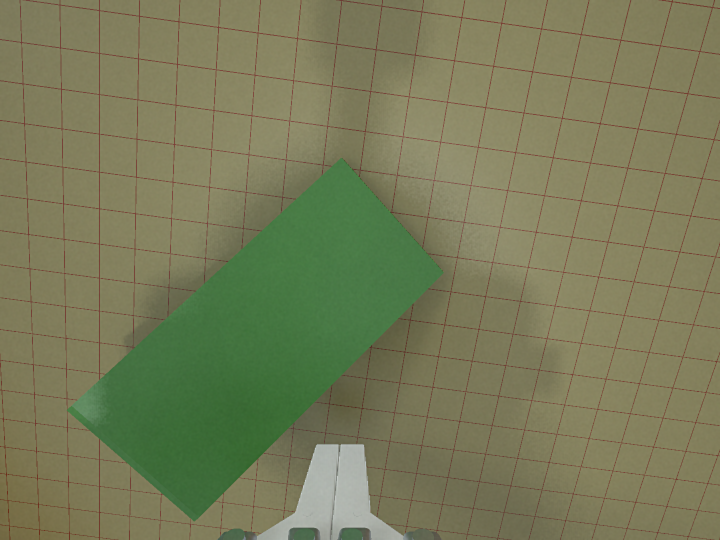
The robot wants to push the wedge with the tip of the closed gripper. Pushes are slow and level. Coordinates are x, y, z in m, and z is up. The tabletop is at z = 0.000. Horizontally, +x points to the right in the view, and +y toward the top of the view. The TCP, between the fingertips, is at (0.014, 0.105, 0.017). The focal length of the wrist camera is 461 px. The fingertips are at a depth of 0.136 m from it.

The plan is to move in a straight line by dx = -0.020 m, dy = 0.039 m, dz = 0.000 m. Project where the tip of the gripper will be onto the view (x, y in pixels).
(266, 338)

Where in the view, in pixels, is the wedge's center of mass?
(242, 355)

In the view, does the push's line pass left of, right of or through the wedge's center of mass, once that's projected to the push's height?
Right of it

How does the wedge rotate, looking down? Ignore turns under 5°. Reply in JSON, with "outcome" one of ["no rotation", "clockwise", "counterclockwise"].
{"outcome": "counterclockwise"}
